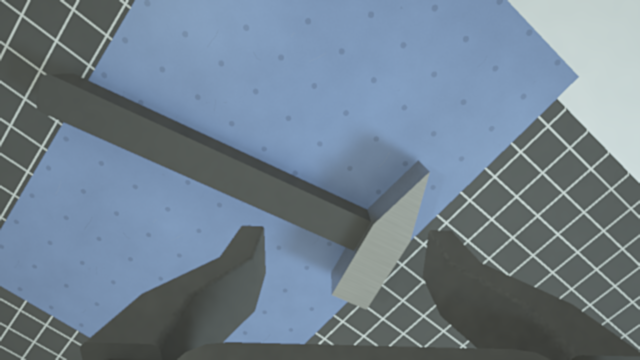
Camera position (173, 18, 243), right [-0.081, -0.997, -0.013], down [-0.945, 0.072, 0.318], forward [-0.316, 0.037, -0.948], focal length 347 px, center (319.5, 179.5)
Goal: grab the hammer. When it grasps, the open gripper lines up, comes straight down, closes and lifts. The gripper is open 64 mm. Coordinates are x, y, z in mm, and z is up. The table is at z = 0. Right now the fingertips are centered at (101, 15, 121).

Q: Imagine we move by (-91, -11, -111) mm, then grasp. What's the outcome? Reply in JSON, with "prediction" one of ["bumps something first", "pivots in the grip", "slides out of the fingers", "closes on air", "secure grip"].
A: {"prediction": "pivots in the grip"}

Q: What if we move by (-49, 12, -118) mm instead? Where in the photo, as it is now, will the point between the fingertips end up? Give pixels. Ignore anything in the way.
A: (324, 230)

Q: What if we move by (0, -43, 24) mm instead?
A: (479, 282)
